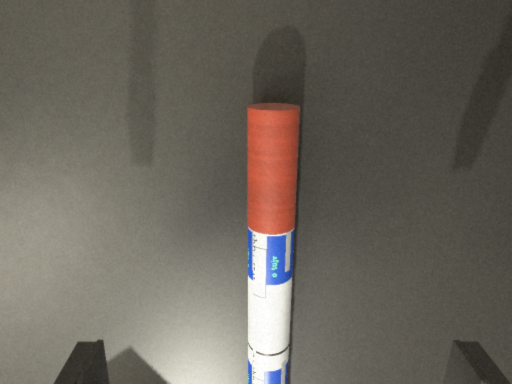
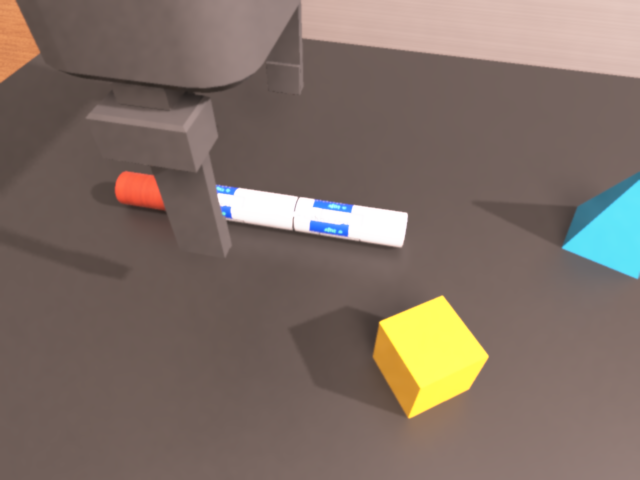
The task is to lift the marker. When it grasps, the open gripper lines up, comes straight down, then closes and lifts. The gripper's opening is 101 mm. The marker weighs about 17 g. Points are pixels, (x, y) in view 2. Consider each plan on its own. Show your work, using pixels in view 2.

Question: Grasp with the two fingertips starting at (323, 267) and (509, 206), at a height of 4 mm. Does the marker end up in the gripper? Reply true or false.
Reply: Way in: clear.
The fingers overlap it by 12 mm from their tips.
They only catch its edge, so the first finger pushes it aside.
Answer: false

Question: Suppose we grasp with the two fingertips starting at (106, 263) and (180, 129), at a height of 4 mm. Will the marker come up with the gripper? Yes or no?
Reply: Way in: clear.
The fingers overlap it by 12 mm from their tips.
Width at the pads: 17 mm
Once gripped, the pads press on it head-on.
Weight: about 17 g
Center of mass: (258, 208), 61 mm horizontally from the middle of where it's gripped
The pads can hold that.
Answer: Yes

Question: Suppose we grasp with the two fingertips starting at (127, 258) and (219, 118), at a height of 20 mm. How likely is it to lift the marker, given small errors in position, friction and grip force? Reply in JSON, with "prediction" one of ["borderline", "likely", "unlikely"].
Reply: Way in: clear.
Between the pads: nothing. They close 4 mm short of it.
Answer: {"prediction": "unlikely"}
